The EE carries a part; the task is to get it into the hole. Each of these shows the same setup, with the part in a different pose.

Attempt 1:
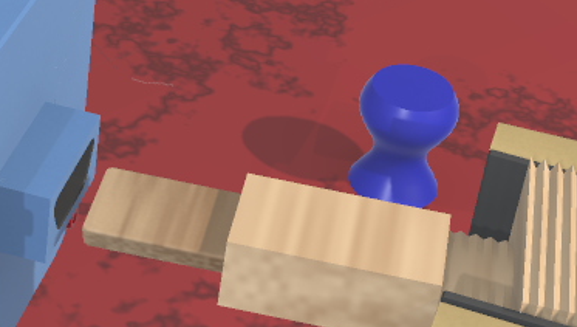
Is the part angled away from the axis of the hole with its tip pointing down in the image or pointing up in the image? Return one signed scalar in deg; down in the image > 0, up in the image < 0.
+2.6
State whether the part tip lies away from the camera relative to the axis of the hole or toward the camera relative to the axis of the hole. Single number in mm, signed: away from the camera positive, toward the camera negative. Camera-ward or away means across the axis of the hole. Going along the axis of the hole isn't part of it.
+2.6
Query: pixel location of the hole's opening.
(73, 187)

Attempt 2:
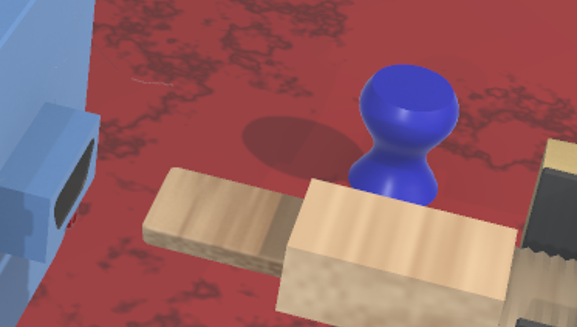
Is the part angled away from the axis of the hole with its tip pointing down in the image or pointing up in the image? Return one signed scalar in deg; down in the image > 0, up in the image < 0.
0.0
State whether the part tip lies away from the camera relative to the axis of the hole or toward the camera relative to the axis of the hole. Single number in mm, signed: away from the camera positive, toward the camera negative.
0.0
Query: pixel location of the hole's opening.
(73, 187)

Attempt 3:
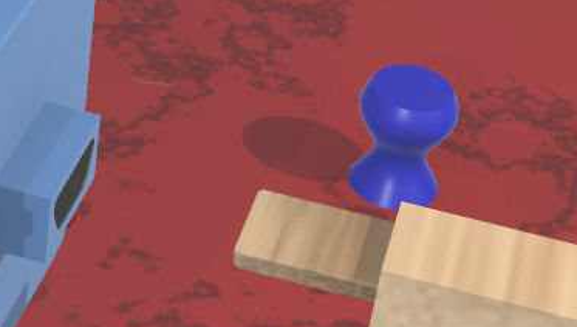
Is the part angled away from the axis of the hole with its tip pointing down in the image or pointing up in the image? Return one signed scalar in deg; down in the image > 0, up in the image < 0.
+0.1
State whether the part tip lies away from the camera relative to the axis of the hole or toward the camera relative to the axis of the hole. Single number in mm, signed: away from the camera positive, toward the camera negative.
-0.1
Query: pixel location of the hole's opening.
(73, 187)

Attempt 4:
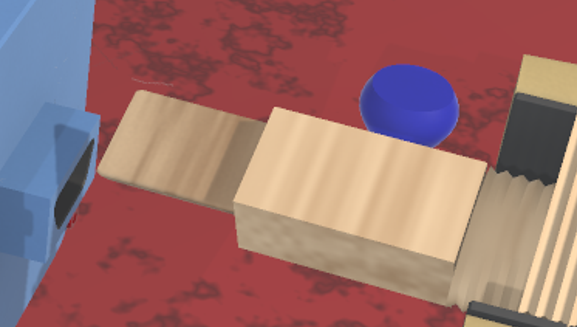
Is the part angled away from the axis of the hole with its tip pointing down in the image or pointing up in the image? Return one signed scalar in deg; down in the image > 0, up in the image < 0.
-1.3
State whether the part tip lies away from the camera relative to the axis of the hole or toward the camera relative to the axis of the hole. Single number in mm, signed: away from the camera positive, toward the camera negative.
-7.6
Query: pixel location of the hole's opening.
(73, 187)

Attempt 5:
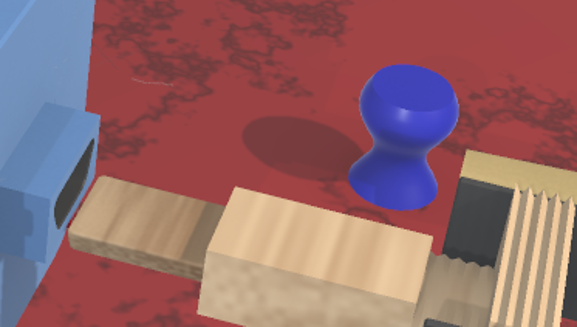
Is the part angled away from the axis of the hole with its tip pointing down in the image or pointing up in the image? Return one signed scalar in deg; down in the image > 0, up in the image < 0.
0.0
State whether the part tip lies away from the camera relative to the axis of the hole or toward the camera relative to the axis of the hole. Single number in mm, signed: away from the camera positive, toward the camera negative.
+8.3
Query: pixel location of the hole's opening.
(73, 187)
